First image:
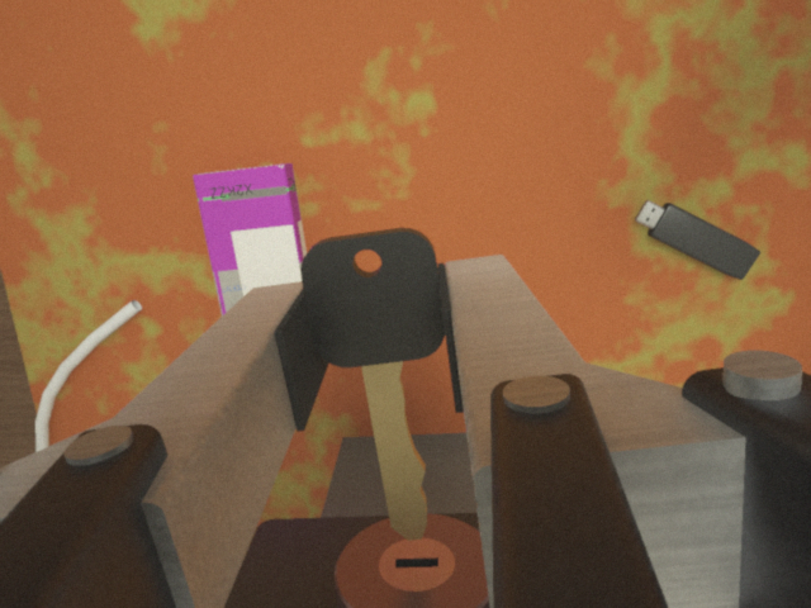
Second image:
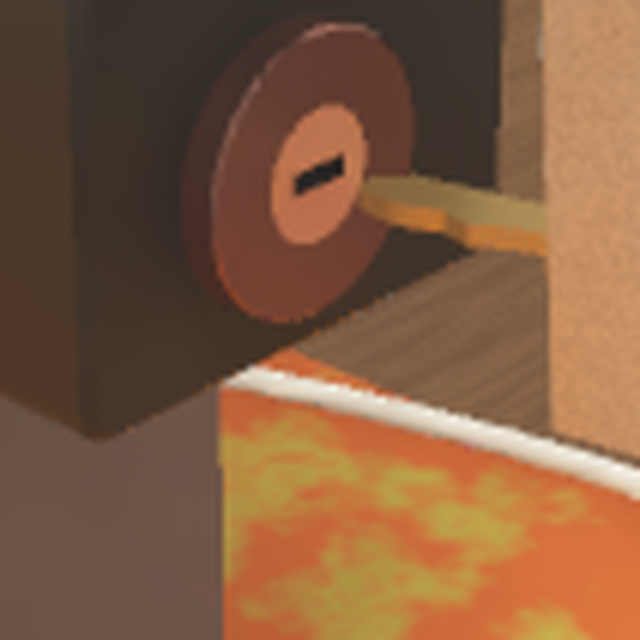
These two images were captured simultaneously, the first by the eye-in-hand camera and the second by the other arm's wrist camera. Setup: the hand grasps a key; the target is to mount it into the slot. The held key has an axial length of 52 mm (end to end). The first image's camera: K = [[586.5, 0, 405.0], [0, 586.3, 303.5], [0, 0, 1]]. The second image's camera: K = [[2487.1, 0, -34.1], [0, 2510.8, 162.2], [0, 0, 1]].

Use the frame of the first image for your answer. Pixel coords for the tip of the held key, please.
(415, 535)

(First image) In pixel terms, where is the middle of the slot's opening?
(416, 563)

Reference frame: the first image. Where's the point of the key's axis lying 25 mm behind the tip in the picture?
(392, 404)

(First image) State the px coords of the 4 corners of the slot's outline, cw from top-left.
(395, 559), (438, 557), (438, 567), (395, 568)

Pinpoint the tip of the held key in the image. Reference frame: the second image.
(364, 191)

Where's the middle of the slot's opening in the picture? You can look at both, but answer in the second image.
(318, 175)

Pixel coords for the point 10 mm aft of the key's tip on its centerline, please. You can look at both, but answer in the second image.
(459, 214)

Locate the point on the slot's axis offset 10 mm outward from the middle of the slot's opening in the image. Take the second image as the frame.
(404, 205)

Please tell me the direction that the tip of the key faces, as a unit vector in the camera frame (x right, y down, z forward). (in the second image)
[-0.72, -0.19, 0.66]

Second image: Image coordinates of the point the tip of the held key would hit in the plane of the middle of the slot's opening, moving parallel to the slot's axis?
(318, 175)

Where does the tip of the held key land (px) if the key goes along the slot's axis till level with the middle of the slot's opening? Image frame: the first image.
(416, 563)

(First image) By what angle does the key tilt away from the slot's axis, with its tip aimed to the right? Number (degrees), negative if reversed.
+5

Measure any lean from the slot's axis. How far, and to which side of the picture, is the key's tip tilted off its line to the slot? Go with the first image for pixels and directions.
5° to the right

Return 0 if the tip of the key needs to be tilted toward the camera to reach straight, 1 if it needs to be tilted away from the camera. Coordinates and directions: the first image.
0
